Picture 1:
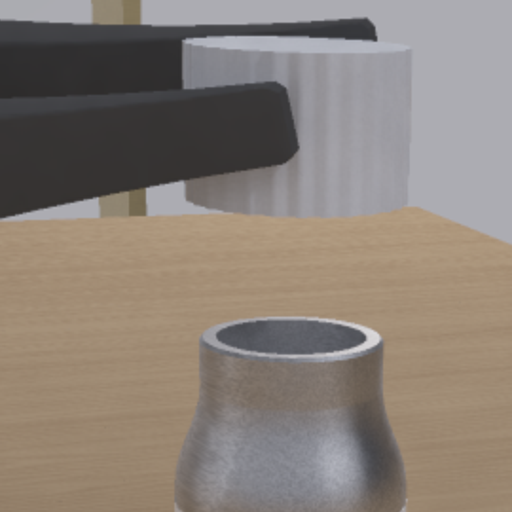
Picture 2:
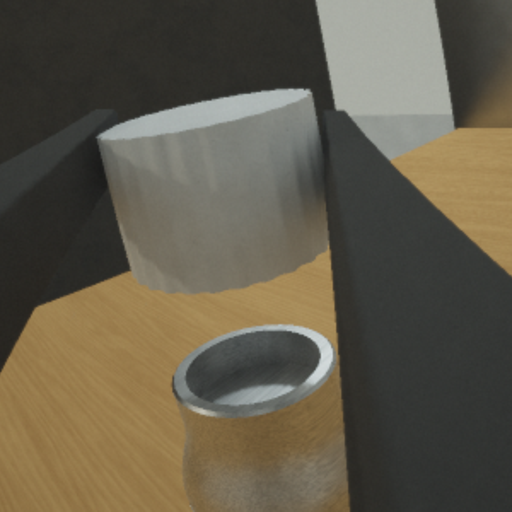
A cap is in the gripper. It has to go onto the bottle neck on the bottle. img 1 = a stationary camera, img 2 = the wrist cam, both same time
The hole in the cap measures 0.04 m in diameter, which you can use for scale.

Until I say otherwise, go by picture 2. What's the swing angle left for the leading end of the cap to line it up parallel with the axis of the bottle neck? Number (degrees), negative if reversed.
0

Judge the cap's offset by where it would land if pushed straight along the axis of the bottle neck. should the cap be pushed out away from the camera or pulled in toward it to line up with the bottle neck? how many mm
pulled in toward the camera, 1.4 mm

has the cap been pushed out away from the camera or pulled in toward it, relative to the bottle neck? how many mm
pushed out away from the camera, 1.4 mm

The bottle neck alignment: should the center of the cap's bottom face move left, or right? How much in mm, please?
Left, 2.3 mm

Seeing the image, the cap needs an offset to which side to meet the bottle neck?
The left

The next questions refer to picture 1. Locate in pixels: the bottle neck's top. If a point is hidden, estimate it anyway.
[291, 336]

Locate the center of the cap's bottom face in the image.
[297, 199]

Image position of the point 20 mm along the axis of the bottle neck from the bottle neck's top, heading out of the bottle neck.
[292, 241]

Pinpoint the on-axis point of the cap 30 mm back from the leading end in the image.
[298, 44]

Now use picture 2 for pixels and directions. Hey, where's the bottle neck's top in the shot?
[252, 364]

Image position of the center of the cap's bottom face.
[233, 247]

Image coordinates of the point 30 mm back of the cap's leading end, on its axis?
[203, 112]

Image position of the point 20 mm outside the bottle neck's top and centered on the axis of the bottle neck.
[233, 288]

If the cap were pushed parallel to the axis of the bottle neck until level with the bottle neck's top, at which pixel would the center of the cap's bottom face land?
[261, 359]

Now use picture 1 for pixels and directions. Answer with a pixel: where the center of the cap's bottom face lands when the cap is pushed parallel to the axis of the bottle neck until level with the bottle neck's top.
[296, 339]
